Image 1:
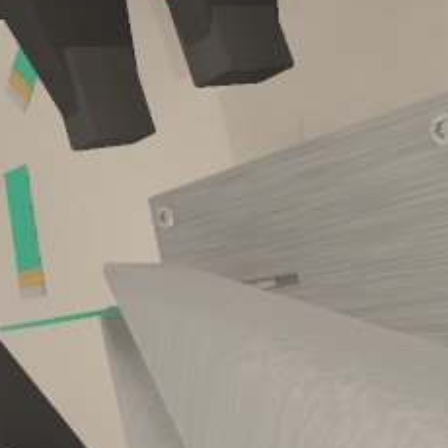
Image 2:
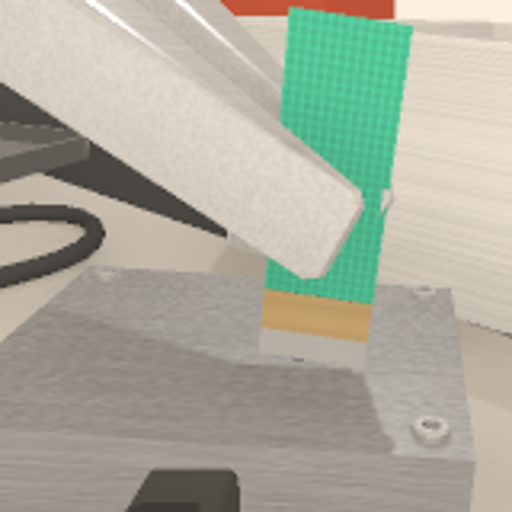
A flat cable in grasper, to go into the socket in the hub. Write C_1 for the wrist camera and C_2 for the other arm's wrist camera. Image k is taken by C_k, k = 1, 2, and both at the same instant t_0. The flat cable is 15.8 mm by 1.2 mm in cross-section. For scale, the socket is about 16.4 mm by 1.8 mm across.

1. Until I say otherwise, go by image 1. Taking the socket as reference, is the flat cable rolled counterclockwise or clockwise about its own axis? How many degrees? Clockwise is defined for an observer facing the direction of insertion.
Clockwise, 1 degree
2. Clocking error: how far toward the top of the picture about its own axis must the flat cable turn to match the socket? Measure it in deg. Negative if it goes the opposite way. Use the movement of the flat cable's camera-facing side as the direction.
1
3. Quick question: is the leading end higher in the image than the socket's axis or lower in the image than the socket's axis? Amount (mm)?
Lower, 0.1 mm
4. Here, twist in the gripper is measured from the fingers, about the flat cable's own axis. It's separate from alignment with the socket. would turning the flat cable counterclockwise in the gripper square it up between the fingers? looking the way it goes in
no
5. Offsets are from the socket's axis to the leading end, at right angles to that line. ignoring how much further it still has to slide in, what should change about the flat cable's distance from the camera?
make it closer
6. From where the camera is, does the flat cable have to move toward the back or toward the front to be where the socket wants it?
front
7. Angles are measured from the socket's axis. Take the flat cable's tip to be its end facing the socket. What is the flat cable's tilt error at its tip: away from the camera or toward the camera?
The tip is off by 5° toward the camera.
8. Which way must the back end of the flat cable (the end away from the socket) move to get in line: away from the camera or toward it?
Toward it
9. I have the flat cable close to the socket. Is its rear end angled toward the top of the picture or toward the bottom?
Bottom
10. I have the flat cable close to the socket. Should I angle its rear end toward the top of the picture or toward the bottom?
Top
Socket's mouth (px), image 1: [261, 284]
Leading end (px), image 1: [244, 287]
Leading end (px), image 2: [311, 358]
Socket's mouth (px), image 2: [295, 368]
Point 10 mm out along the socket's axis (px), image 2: [295, 306]
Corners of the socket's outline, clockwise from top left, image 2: [241, 362], [349, 369], [349, 374], [239, 367]
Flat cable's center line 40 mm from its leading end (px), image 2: [344, 79]
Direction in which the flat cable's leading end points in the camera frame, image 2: [-0.14, 0.91, 0.38]
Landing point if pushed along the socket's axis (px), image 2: [311, 369]
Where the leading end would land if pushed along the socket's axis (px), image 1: [251, 286]
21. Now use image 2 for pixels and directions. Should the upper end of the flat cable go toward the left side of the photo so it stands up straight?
Yes
